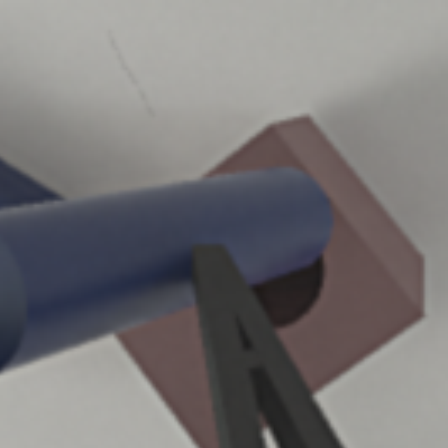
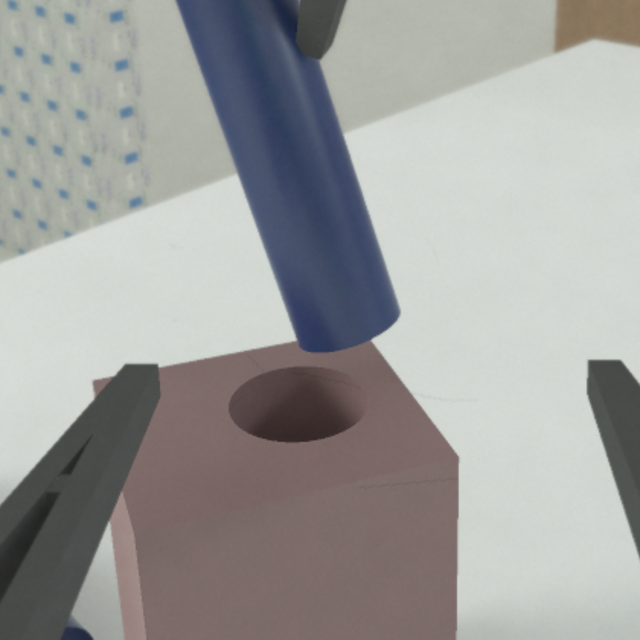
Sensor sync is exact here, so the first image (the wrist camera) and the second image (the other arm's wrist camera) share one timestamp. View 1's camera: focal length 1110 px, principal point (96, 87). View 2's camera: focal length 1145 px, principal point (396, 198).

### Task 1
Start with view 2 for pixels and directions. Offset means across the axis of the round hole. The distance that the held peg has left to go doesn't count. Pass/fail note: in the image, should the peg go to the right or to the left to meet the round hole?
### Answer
To the left
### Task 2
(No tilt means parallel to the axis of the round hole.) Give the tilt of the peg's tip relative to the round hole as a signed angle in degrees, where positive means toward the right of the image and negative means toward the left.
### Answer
+16°
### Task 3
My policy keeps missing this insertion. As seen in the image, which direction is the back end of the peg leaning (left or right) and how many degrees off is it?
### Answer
Left, 16 degrees
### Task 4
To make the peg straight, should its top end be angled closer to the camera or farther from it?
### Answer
It should be angled closer to the camera.
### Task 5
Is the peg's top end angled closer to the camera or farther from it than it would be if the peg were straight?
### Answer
It's angled farther from the camera.
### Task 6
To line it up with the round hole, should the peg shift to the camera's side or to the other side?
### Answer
the camera's side
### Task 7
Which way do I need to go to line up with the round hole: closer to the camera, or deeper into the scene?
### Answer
Closer to the camera.
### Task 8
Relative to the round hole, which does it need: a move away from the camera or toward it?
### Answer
toward
